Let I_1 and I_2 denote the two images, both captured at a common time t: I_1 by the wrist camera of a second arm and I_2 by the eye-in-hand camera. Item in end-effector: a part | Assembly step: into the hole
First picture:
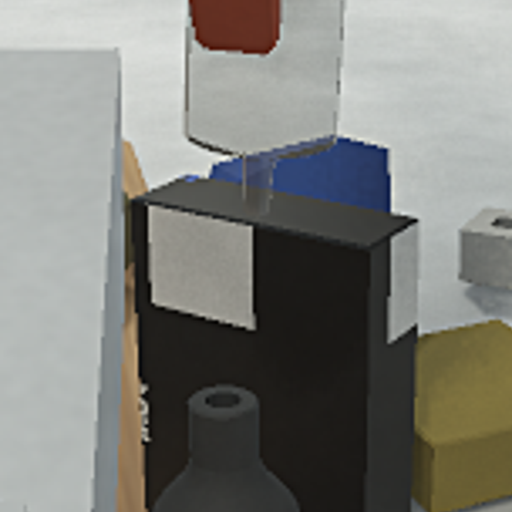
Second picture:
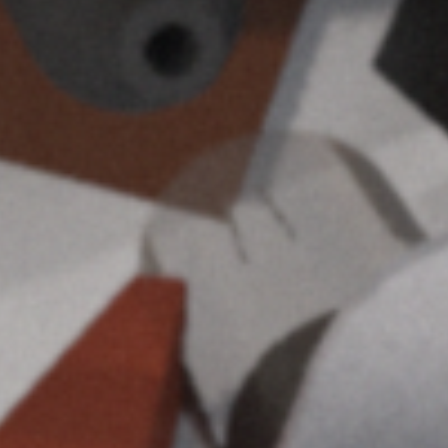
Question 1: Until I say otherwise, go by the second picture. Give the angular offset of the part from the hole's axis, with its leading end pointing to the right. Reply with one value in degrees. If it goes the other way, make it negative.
1
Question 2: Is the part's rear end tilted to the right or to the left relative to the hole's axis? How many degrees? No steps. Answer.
1° left
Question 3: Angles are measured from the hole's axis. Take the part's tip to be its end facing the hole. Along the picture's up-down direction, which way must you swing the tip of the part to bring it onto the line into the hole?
Downward
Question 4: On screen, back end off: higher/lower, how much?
Lower, 4°
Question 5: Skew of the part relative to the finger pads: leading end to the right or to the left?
left
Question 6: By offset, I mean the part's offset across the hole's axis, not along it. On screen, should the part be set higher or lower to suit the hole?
higher
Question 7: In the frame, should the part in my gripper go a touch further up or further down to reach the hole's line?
up
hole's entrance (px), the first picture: (223, 400)
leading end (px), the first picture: (256, 211)
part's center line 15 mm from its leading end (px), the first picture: (261, 104)
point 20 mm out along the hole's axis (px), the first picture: (219, 269)
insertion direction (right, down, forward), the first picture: [0.04, 0.96, 0.29]
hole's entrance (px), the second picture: (172, 50)
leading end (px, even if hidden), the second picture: (245, 204)
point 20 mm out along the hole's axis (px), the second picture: (219, 110)
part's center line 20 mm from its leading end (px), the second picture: (302, 311)
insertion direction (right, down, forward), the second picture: [-0.27, -0.32, 0.91]
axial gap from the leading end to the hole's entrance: 28 mm
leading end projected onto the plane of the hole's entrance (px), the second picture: (175, 107)
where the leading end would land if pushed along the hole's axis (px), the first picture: (259, 401)
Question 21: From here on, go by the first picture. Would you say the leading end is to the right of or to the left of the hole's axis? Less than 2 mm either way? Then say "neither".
right
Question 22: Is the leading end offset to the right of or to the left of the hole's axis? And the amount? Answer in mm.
5 mm right
